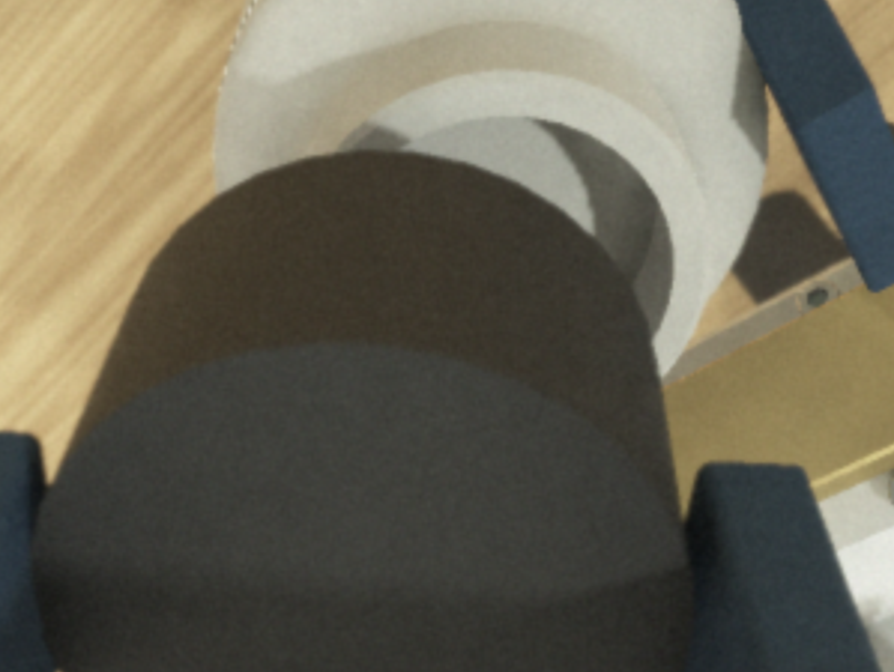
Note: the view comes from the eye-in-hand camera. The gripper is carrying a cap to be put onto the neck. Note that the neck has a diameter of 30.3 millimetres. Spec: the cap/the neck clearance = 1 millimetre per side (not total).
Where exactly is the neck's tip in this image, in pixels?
(498, 286)
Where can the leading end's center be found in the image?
(385, 407)
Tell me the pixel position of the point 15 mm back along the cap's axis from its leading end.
(366, 555)
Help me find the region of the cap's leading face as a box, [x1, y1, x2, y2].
[120, 148, 657, 604]
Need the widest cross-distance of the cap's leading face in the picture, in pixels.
540
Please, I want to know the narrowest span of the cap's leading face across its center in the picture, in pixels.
453
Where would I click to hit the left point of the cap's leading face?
(124, 410)
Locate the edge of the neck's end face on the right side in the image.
(703, 277)
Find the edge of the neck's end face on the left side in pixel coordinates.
(296, 296)
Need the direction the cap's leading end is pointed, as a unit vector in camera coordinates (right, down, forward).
[0.08, -0.66, 0.75]
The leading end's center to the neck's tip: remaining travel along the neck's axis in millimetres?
12.4 mm
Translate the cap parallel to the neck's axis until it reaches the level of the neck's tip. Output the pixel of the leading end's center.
(388, 310)
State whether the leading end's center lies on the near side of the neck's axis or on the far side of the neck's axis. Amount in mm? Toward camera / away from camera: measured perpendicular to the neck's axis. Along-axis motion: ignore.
1.5 mm to the far side
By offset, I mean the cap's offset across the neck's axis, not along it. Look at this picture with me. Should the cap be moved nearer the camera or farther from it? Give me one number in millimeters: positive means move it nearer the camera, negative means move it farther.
+1.5 mm
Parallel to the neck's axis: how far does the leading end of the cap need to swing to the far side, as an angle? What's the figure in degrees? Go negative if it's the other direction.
0
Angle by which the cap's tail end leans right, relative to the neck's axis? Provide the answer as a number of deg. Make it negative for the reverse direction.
-3
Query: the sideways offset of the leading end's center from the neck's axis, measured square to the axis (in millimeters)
8.1
